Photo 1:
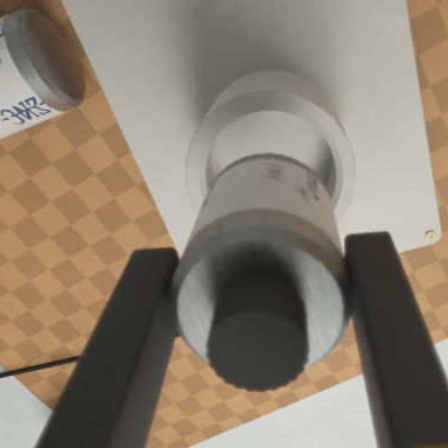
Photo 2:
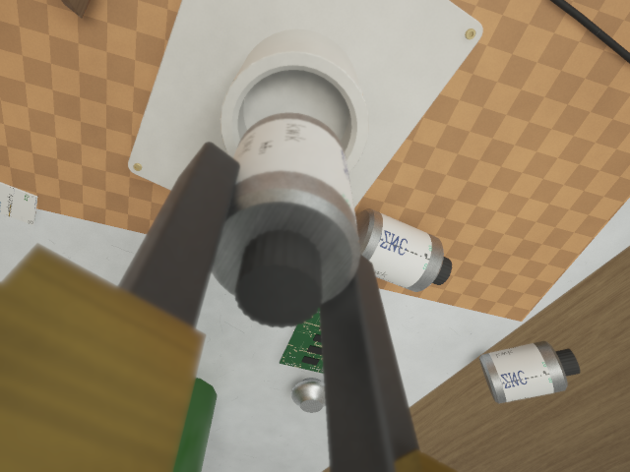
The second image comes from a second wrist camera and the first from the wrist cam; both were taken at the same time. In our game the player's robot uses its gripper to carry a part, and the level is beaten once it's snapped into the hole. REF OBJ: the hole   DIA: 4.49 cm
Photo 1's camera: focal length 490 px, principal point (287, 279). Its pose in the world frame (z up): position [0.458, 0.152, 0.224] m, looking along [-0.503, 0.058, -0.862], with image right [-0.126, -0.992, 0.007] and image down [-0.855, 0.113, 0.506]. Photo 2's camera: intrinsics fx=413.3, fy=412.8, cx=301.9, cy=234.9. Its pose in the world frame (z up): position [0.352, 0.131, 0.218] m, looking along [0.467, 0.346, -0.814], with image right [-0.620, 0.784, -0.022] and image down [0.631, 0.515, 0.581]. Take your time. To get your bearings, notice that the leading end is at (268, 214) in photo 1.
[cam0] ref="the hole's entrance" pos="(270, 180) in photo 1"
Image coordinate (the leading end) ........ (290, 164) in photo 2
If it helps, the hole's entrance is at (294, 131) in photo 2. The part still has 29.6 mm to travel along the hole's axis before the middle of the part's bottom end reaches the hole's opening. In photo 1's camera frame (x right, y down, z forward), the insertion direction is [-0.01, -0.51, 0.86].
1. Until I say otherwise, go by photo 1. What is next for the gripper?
It's lined up and straight, so guide it straight in.
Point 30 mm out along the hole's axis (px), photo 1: (268, 215)
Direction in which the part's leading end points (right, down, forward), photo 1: [0.00, -0.51, 0.86]
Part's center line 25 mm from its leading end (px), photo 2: (287, 204)
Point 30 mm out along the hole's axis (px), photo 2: (291, 165)
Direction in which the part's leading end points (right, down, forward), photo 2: [0.02, -0.58, 0.81]
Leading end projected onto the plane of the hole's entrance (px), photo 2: (294, 131)
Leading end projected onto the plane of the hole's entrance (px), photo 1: (270, 180)
